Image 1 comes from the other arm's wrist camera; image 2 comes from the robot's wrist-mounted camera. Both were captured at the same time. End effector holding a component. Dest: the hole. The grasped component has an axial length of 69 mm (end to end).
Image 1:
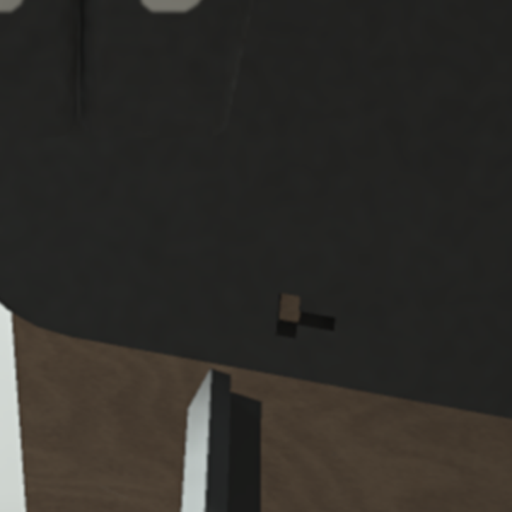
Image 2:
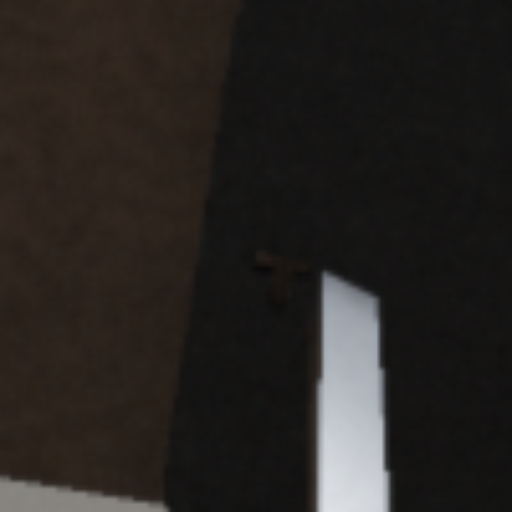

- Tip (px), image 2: (333, 307)
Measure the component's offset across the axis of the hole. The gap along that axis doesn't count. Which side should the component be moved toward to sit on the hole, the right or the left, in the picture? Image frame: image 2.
left
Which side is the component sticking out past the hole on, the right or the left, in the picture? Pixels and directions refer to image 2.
right
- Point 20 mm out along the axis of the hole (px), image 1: (285, 413)
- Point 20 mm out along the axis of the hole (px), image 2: (278, 334)
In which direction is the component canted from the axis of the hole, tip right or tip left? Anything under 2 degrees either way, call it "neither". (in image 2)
neither
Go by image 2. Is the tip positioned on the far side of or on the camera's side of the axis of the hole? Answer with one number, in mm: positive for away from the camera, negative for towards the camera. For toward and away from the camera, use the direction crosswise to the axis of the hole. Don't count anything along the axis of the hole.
-6.2
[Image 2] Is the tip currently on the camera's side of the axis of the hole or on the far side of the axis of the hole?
Camera's side
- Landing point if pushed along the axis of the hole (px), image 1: (260, 279)
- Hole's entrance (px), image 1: (306, 319)
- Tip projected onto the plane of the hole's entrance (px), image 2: (330, 245)
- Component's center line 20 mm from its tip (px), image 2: (334, 390)
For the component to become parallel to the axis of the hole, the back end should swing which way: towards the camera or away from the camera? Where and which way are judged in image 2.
Towards
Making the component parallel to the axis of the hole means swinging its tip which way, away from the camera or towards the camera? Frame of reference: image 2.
Away
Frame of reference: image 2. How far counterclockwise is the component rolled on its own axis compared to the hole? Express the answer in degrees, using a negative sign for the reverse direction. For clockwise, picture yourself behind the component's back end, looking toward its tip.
-19.5
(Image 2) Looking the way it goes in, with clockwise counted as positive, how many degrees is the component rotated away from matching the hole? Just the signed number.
+19.5
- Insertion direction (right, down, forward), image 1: [0.29, -0.55, 0.78]
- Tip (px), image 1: (228, 398)
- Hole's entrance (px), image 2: (280, 283)
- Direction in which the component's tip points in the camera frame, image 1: [0.13, -0.55, 0.82]
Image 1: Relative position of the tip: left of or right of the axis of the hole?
Left
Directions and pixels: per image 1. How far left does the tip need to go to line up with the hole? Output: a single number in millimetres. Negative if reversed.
-8.2
